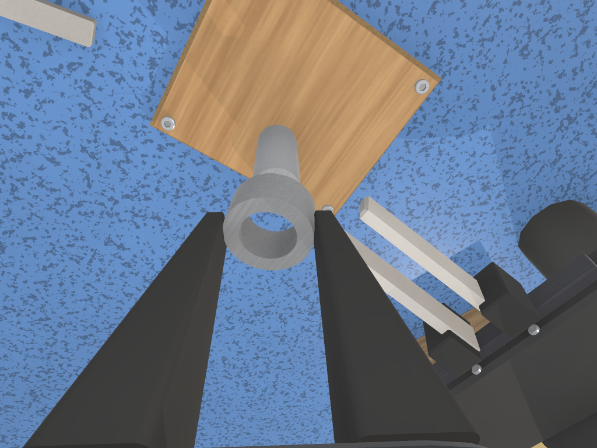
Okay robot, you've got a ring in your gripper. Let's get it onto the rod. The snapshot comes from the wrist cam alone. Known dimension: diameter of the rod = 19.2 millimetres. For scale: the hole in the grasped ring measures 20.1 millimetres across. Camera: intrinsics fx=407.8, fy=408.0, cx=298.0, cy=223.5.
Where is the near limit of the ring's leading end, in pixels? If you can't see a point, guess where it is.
(274, 173)

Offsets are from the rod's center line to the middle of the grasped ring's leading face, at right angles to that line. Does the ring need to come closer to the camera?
Yes.

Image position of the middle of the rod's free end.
(276, 191)

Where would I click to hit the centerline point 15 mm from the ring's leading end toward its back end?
(268, 234)

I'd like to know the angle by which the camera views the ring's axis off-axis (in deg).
35°

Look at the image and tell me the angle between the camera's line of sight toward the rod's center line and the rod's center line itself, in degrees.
27°

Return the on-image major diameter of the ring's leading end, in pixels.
84 px

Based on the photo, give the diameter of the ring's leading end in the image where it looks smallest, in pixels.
69 px

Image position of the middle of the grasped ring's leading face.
(273, 209)

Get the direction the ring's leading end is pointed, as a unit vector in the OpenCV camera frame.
[0.08, -0.59, 0.80]

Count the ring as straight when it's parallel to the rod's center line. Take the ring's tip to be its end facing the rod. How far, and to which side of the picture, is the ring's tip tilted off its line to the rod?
6° to the right

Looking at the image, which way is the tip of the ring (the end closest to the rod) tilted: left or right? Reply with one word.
right

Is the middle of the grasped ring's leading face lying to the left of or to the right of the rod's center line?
left

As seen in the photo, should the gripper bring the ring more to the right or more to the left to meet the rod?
It should bring it more to the right.

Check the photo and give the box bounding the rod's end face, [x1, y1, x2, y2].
[251, 168, 300, 212]

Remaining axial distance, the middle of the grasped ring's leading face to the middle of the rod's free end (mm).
8 mm

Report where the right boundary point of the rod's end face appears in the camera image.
(300, 191)

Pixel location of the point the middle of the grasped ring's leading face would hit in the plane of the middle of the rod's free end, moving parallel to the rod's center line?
(274, 199)

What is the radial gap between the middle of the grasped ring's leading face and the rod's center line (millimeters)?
4 mm
